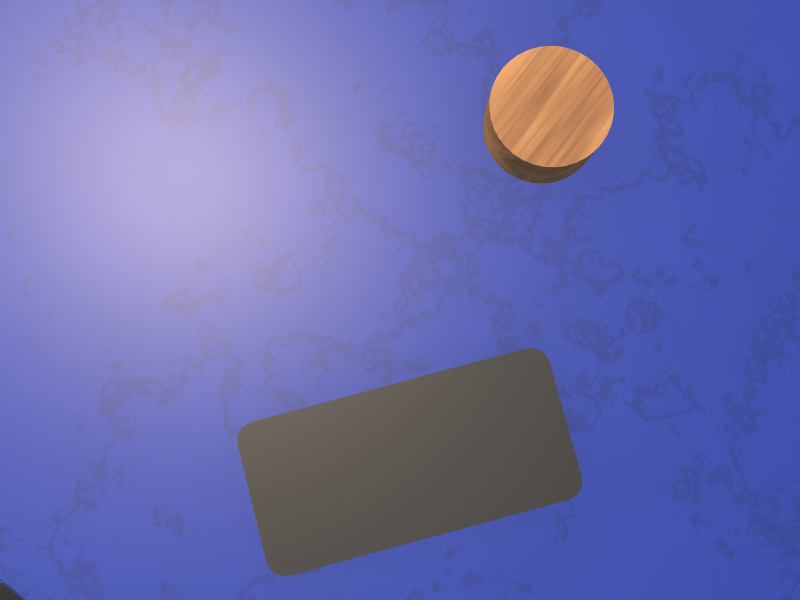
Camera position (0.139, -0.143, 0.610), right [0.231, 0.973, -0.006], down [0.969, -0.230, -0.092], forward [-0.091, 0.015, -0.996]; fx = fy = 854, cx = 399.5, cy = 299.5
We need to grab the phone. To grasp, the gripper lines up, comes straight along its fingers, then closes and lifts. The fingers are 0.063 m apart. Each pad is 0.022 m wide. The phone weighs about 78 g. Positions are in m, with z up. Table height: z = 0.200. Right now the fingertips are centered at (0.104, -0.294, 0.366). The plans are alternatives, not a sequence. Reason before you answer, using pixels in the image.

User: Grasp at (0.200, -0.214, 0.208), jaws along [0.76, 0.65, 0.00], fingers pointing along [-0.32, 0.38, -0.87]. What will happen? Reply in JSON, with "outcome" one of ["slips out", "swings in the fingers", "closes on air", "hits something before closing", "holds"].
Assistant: Open fingertips: (231, 503) and (340, 586)
Their height above the table: 0.008 m
Way in: clear.
The fingers overlap it by 0.007 m from their tips.
They meet a corner or a slope.
That's too steep for friction to hold.
Answer: {"outcome": "slips out"}

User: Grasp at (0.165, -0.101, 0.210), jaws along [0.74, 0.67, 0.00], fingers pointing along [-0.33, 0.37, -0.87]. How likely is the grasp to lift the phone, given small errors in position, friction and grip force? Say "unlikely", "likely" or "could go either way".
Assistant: Open fingertips: (450, 373) and (562, 451)
Their height above the table: 0.010 m
Way in: a finger hits the phone at (556, 477).
Answer: unlikely
